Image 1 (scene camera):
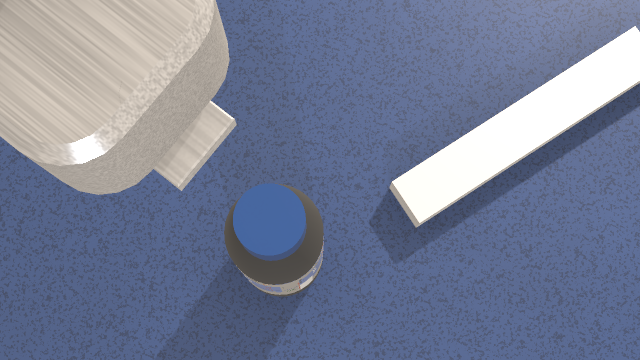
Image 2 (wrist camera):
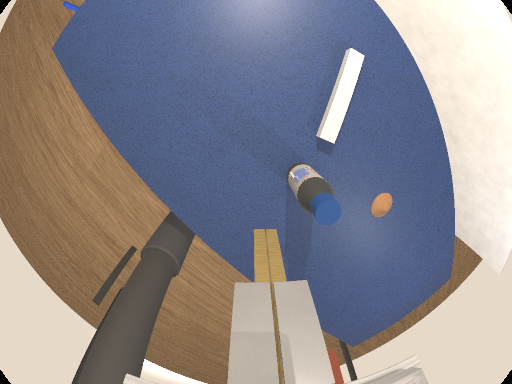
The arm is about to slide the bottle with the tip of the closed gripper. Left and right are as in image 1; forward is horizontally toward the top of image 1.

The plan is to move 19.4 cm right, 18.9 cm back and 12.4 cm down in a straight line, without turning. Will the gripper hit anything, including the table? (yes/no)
yes
